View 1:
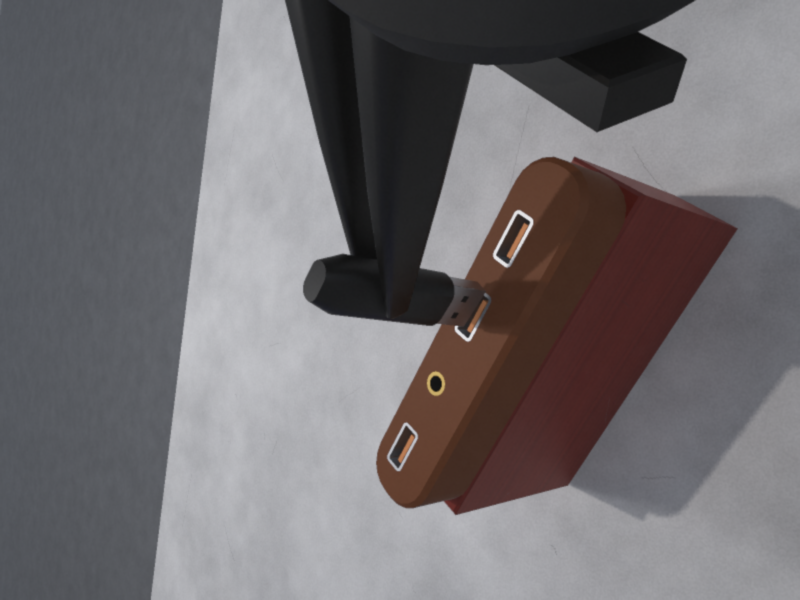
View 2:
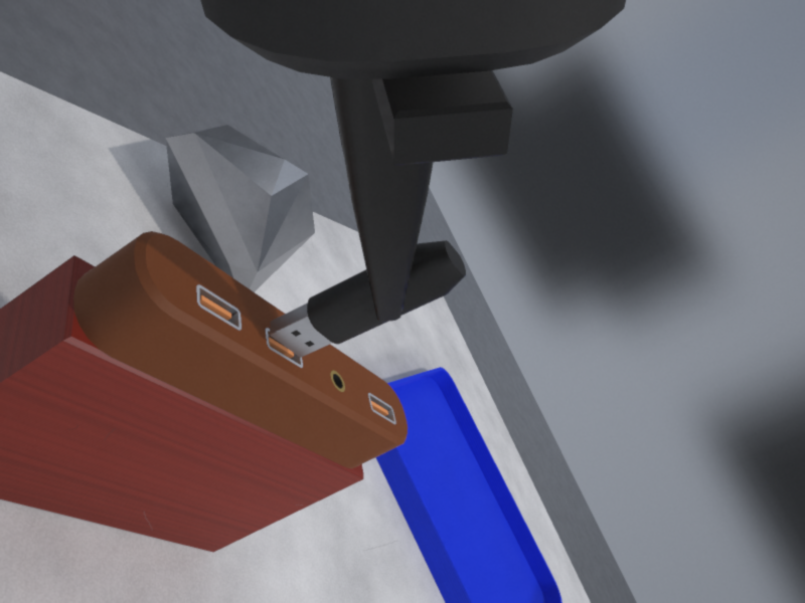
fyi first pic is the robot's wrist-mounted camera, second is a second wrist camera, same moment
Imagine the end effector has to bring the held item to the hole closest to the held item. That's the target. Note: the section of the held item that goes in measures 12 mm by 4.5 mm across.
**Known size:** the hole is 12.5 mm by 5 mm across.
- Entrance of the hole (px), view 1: [472, 314]
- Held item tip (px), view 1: [470, 304]
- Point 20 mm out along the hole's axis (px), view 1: [421, 311]
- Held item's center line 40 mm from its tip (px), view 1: [347, 285]
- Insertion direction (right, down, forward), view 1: [0.71, 0.05, 0.70]
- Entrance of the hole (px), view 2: [284, 348]
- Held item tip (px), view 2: [285, 340]
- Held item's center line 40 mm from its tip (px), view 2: [422, 274]
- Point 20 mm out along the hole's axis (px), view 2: [347, 311]
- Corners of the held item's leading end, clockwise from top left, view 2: [269, 320], [300, 344], [300, 358], [268, 335]
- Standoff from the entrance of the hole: 3 mm
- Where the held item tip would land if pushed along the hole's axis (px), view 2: [277, 344]
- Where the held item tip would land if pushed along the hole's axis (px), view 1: [476, 304]
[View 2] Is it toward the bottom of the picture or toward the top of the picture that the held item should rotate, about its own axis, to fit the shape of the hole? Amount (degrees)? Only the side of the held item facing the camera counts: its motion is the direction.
Down, 5°
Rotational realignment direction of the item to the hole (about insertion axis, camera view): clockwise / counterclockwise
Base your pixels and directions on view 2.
counterclockwise
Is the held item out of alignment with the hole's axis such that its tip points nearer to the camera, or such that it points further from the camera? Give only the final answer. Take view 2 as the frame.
Further
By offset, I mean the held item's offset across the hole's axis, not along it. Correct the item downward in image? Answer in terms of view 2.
Yes
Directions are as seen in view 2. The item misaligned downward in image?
No
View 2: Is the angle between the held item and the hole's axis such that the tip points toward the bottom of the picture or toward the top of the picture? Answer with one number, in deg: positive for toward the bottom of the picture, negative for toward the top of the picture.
-4
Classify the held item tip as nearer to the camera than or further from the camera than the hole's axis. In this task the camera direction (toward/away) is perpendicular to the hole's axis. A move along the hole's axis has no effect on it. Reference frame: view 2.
Nearer
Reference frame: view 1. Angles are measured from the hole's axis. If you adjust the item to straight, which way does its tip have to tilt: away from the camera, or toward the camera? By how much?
Away from the camera, 5 degrees
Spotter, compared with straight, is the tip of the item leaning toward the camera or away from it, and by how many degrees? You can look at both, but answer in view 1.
Toward the camera, 5°
